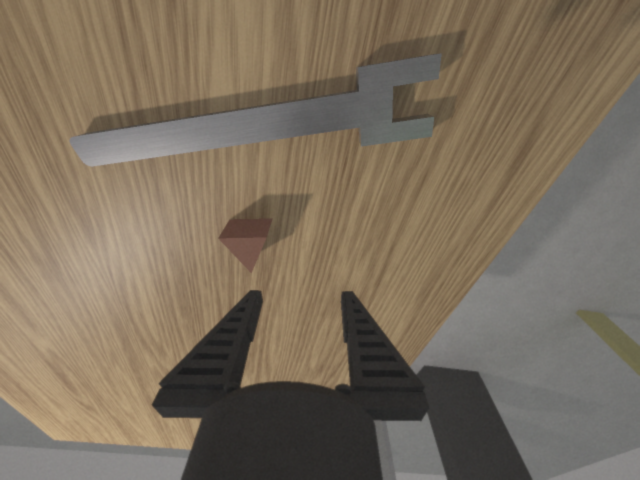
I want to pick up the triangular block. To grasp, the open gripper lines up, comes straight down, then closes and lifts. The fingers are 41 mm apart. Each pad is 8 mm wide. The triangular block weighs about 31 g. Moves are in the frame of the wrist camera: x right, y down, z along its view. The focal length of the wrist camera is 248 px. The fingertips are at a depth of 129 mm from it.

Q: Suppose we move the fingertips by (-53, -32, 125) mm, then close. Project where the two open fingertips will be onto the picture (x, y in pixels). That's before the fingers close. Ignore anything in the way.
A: (238, 237) and (278, 237)

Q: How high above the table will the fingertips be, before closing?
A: 12 mm

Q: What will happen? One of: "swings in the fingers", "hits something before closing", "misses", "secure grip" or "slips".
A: hits something before closing
